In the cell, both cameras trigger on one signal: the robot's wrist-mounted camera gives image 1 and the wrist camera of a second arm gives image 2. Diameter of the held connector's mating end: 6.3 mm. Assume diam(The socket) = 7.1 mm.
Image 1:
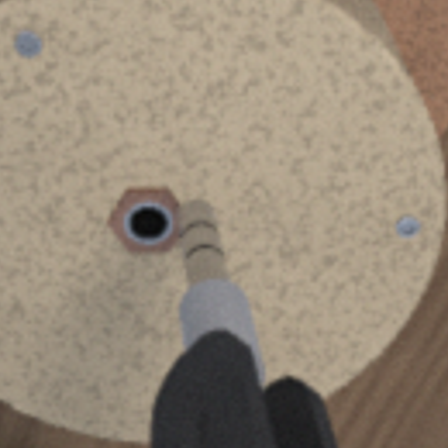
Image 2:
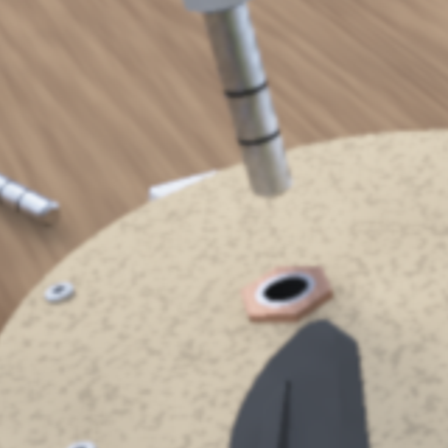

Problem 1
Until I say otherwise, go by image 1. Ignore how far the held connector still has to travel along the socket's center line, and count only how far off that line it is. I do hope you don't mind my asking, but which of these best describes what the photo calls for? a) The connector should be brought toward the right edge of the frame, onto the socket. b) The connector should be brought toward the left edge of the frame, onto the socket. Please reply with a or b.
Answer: b

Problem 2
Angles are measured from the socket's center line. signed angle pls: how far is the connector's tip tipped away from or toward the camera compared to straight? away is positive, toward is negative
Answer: +2°

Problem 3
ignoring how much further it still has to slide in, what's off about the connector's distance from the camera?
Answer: it's too close

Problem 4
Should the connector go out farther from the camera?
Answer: Yes

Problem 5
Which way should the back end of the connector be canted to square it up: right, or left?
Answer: It should be canted left.

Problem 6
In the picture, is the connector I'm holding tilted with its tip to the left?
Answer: Yes

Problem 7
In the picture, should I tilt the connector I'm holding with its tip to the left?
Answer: No
